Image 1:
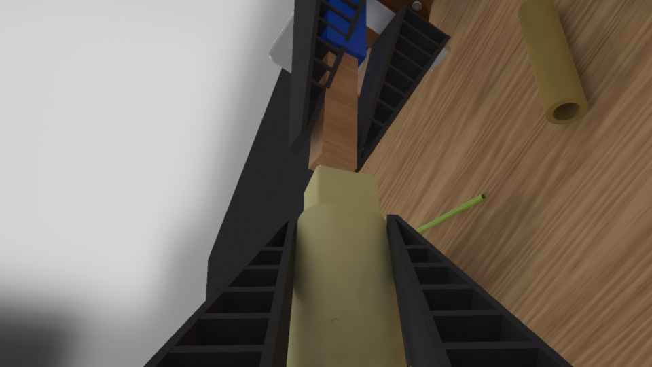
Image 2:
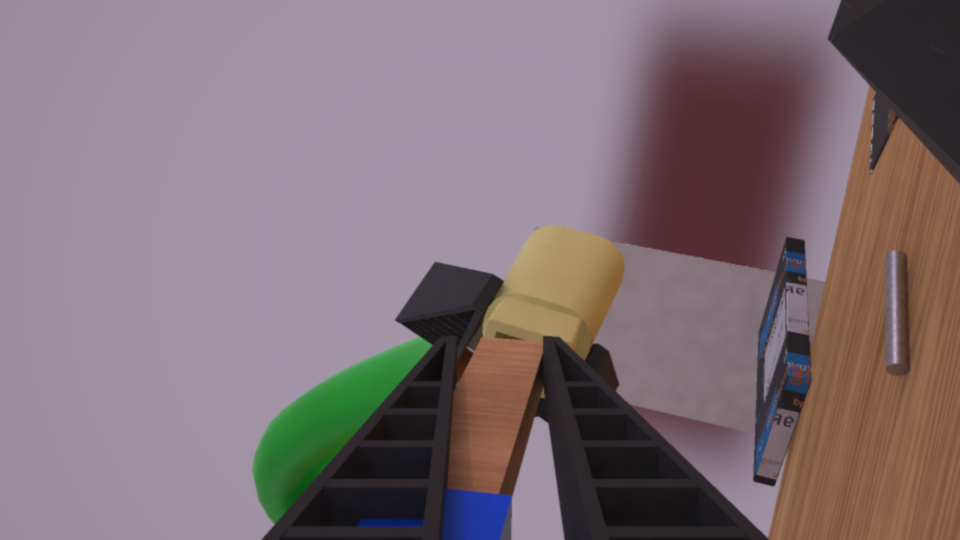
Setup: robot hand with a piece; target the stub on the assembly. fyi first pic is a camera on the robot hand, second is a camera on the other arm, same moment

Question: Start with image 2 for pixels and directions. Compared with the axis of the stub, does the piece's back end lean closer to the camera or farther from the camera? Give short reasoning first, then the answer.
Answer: Leading end at (522, 360)
50 mm back along its center line: (556, 294)
If it were straight, that would be at (546, 294)
The difference has a component of 4.0 px closer to the camera
At about 3.05 px/mm, that's 4.0 / 3.05 = 1.3 mm
Its back end leans asin(1.3 / 50) = 1° that way, so its leading end points farther from the camera
=> Closer
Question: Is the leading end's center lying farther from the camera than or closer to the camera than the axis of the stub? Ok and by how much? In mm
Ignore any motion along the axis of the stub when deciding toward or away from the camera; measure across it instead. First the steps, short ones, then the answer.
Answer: Image 2: leading end at (522, 360), stub at (513, 359)
Image 1: leading end at (340, 185), stub at (332, 168)
Let g be the gap along the axis, d the offset away from image 2's camera, and s the offset to the right in image 2
s ≈ 2.2 mm
In image 2 it looks 0.5 mm out along the axis: 0.43 g - 0.9 d + 0.01 s = 0.5
In image 1 it looks 5.8 mm out along the axis: 0.74 g - 0.66 d + 0.13 s = 5.8
Solving: g = 12.2 mm, d = 5.3 mm
=> Farther, 5.3 mm
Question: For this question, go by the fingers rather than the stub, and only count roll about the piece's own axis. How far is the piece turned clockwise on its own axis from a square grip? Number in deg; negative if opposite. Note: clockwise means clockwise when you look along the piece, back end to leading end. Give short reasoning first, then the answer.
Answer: Across its leading end, its midline runs from (480, 347) to (565, 373)
Square in the fingers, that would run from (485, 335) to (559, 385)
So it's rolled about 18° clockwise
=> 18
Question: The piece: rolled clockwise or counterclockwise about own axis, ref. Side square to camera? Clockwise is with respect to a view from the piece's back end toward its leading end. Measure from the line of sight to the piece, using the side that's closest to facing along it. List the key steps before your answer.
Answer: Across its leading end, its midline runs from (480, 347) to (565, 373)
Square to the camera, that would run from (483, 339) to (561, 381)
So it's rolled about 12° clockwise
=> Clockwise
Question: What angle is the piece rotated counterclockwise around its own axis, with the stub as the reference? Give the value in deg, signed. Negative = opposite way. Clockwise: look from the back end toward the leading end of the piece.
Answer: 12
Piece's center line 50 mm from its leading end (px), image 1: (344, 317)
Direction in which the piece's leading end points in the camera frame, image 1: [-0.01, -0.78, 0.63]
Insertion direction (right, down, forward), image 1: [0.05, -0.75, 0.66]
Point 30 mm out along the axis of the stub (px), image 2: (530, 314)
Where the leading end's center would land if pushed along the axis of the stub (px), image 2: (514, 381)
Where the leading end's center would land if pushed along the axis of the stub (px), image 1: (341, 159)
